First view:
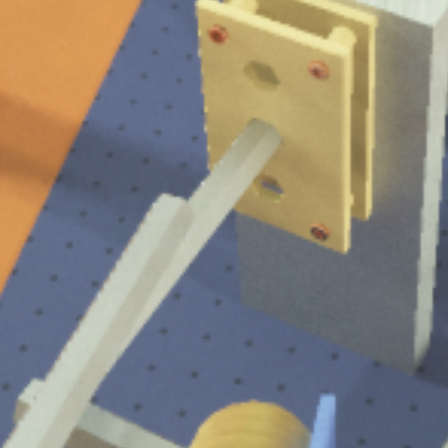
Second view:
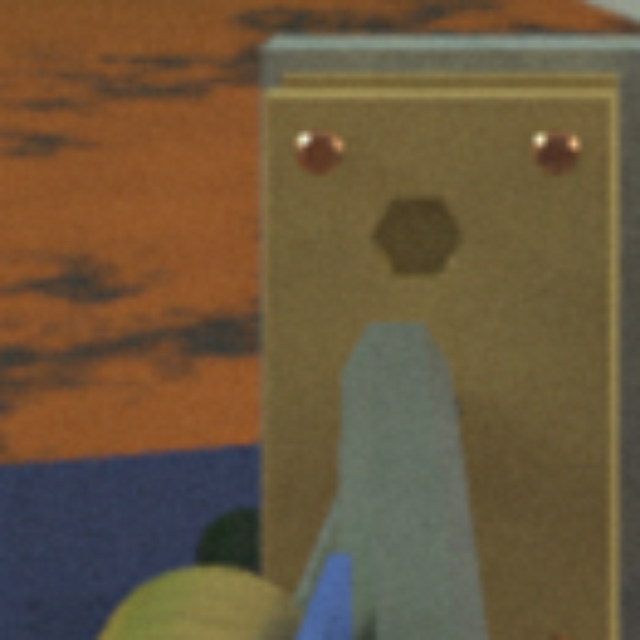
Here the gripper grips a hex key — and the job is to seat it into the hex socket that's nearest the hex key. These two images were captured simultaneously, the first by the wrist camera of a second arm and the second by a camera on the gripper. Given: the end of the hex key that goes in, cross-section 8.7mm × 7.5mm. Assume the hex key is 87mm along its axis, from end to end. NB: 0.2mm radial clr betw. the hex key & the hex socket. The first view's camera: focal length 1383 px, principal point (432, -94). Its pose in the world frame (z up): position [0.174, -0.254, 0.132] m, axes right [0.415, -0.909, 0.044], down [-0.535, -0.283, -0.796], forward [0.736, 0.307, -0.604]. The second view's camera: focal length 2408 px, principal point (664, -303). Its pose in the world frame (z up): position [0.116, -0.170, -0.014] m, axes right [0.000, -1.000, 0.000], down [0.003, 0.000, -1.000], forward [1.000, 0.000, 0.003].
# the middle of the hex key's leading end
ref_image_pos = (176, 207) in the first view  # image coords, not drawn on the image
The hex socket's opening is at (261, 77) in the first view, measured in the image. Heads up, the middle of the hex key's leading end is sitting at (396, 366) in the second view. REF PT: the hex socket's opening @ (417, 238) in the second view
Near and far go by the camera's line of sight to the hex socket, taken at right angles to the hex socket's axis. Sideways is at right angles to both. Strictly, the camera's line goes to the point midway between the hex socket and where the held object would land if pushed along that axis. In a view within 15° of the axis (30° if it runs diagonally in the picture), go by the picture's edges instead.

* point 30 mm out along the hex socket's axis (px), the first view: (179, 177)
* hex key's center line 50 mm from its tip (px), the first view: (35, 442)
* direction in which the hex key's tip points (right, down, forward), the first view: [0.30, -0.57, 0.77]
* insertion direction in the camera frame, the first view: [0.42, -0.54, 0.74]
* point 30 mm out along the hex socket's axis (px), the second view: (379, 318)
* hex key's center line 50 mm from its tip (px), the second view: (409, 594)
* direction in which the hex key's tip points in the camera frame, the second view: [-0.13, 0.00, 0.99]
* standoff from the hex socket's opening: 34.4 mm
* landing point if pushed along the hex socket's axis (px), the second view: (436, 267)
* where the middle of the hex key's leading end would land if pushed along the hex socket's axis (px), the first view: (270, 90)

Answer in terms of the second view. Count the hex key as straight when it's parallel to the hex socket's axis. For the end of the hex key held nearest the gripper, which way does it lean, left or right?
right

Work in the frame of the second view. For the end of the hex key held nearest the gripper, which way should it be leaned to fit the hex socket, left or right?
left

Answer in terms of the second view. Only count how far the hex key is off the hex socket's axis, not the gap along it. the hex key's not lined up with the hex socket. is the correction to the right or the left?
to the left

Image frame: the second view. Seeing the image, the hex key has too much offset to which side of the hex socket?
The right

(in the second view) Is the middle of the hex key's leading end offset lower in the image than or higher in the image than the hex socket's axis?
lower

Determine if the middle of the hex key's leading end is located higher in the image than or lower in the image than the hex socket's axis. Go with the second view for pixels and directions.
lower

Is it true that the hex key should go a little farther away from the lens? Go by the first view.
No
